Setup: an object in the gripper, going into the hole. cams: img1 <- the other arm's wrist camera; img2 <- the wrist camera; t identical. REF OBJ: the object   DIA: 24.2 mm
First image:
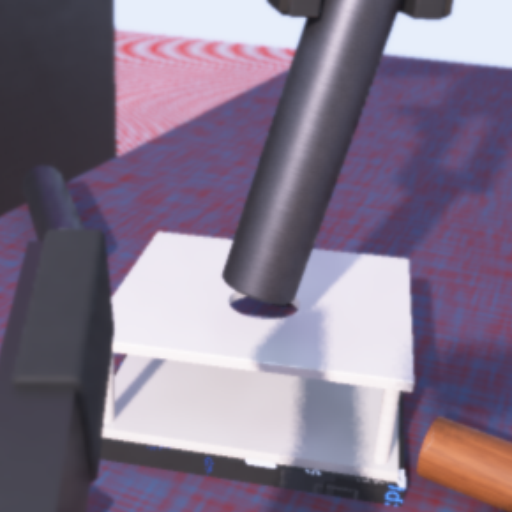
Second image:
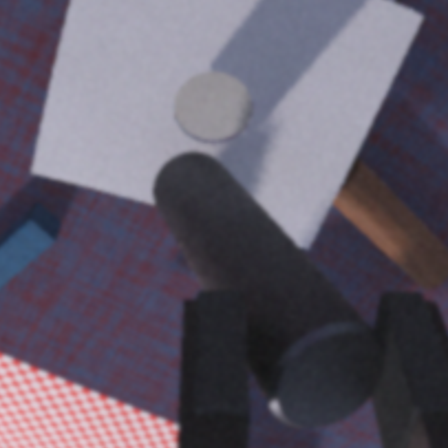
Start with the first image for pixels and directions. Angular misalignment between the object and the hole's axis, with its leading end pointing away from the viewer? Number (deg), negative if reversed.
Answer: -10

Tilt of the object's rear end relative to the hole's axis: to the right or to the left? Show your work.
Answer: Leading end at [256, 290]
50 mm back along its center line: [309, 136]
If it were straight, that would be at [267, 133]
The difference has a component of 43.2 px to the right
At about 3.44 px/mm, that's 43.2 / 3.44 = 12.6 mm
Its rear end leans asin(12.6 / 50) = 15° that way, so its leading end points to the left
So: Right

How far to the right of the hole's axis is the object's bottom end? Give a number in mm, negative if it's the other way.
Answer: -2.7

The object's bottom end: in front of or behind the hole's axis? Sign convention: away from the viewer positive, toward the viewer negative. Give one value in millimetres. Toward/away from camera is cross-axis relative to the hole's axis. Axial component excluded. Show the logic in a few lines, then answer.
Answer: The first image: leading end at [256, 290], hole at [264, 302]
The second image: leading end at [190, 187], hole at [213, 108]
Let g be the gap along the axis, d the offset away from the first image's camera, and s the offset to the right in the first image
s ≈ -2.7 mm
In the first image it looks 3.7 mm out along the axis: 0.89 g + 0.45 d = 3.7
In the second image it looks 24.4 mm out along the axis: 0.36 g - 0.91 d + 0.21 s = 24.4
Solving: g = 15.0 mm, d = -21.5 mm
So: -21.5
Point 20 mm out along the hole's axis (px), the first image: [268, 249]
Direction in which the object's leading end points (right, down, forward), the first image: [-0.30, 0.91, 0.29]
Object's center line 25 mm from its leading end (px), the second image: [213, 218]
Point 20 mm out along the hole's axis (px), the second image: [213, 133]
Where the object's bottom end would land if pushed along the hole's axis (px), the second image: [191, 166]
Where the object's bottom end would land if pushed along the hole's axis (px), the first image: [253, 331]

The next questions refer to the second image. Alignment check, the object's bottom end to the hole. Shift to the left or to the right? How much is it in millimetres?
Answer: 6.5 mm right

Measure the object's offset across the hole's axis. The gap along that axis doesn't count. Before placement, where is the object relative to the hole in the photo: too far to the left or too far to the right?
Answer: It's too far to the left.
